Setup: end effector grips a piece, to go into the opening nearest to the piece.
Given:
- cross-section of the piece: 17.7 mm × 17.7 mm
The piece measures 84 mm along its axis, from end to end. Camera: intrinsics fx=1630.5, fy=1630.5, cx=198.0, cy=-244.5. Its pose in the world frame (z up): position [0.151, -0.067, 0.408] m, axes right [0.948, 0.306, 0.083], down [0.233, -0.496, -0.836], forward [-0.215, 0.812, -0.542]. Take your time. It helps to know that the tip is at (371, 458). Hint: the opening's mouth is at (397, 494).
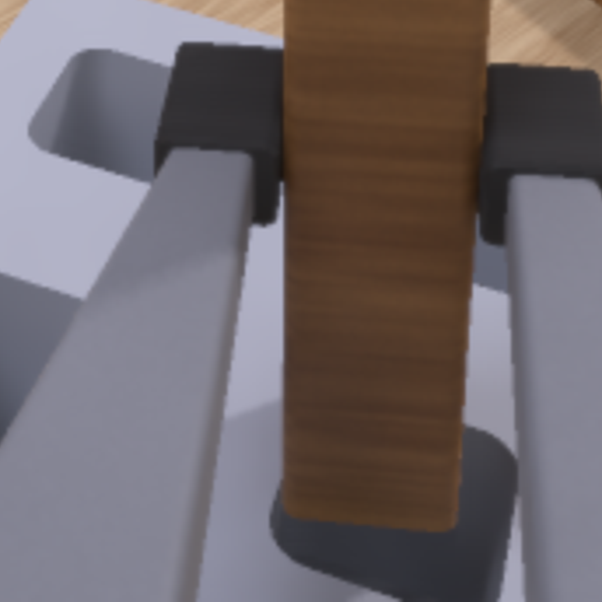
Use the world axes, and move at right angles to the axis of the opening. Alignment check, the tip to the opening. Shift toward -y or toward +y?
-y
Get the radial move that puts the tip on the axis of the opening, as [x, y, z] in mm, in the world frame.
[3.5, -2.2, 0.2]
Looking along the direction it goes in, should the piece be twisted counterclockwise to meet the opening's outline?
No.
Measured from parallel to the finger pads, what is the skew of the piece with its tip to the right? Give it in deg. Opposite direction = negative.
1
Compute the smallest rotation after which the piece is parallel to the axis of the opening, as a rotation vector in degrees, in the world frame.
[-1, 8, -1]
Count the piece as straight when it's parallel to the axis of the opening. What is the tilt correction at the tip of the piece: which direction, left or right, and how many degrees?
Left, 8°
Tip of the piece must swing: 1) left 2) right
1
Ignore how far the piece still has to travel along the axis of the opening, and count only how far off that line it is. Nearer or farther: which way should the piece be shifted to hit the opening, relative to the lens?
Nearer
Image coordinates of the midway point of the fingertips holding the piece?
(384, 93)
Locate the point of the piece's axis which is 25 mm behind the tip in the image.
(377, 275)
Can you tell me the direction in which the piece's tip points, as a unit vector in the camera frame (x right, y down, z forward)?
[0.02, 0.90, 0.43]
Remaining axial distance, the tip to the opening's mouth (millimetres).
1.4 mm
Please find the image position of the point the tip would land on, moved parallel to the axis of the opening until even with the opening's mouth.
(369, 467)
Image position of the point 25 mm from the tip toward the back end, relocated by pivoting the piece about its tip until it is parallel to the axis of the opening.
(412, 283)
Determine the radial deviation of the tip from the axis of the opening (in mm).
4.1 mm
